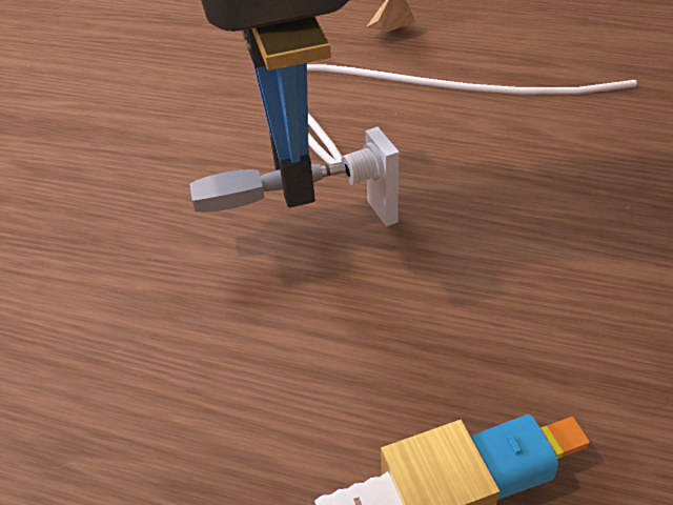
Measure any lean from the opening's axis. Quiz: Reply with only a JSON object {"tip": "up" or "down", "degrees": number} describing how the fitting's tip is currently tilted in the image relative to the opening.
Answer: {"tip": "down", "degrees": 7}
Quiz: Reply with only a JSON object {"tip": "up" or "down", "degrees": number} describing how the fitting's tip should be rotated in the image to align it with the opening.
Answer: {"tip": "up", "degrees": 7}
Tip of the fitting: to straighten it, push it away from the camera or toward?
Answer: Away
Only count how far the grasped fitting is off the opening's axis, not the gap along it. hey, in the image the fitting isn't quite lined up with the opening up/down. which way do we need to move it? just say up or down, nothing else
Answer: down
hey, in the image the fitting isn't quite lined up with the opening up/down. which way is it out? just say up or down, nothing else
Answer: up
